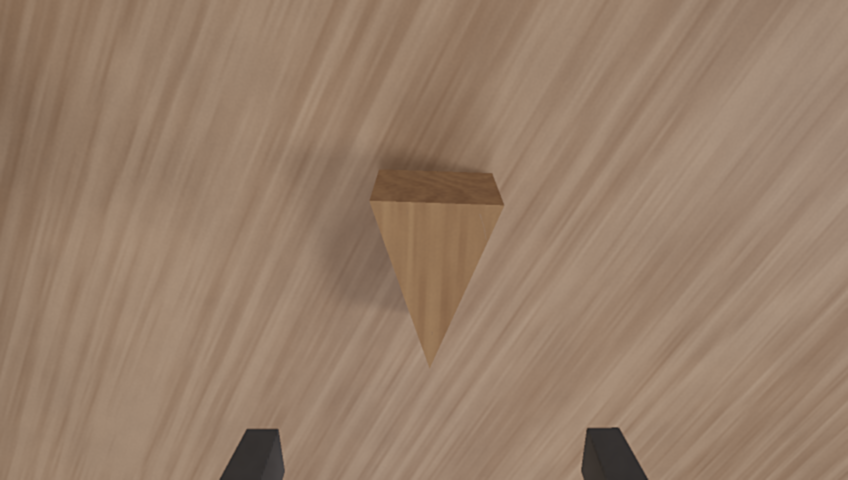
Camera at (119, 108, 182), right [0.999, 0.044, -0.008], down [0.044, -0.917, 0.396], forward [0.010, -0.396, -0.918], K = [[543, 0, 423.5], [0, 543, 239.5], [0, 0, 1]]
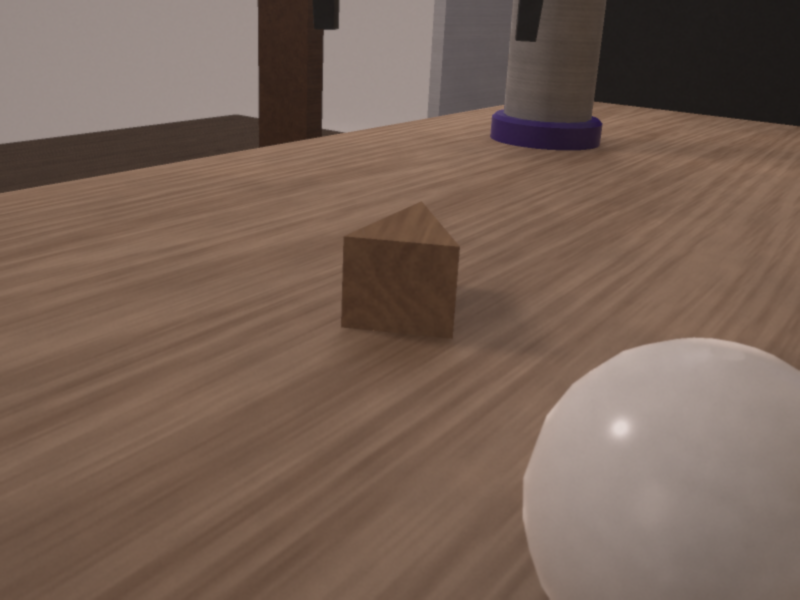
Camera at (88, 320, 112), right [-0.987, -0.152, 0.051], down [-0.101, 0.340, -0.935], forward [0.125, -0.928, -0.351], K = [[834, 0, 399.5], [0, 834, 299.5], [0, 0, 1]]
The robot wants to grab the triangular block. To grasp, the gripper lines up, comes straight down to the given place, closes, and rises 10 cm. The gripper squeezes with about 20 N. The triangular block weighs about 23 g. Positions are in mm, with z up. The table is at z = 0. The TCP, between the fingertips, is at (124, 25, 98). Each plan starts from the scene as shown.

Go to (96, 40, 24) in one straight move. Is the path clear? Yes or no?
No

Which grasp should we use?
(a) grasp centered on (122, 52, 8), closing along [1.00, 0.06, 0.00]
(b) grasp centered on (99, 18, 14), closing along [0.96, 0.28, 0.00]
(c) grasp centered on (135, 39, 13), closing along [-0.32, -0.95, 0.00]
(a)

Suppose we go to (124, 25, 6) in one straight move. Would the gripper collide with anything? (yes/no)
no

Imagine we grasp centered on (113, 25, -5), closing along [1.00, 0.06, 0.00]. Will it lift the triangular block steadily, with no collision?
No

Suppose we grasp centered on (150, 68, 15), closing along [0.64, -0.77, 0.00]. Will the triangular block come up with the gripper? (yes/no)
no

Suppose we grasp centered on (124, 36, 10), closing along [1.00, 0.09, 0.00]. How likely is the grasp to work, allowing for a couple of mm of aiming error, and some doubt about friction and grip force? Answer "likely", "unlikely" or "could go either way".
likely
